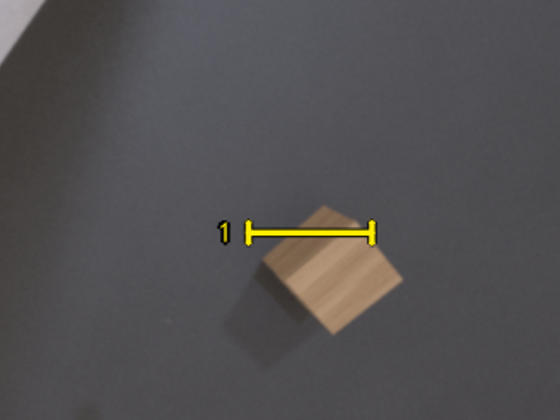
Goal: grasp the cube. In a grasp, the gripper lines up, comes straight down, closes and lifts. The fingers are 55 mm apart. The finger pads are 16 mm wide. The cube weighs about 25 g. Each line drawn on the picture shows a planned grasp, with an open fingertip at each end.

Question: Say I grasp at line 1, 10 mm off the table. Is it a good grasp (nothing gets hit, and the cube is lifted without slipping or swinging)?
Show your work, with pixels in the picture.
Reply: Open fingertips: (248, 232) and (371, 232)
Way in: clear.
The fingers overlap it by 25 mm from their tips.
They only catch its edge, so the first finger pushes it aside.
Answer: No
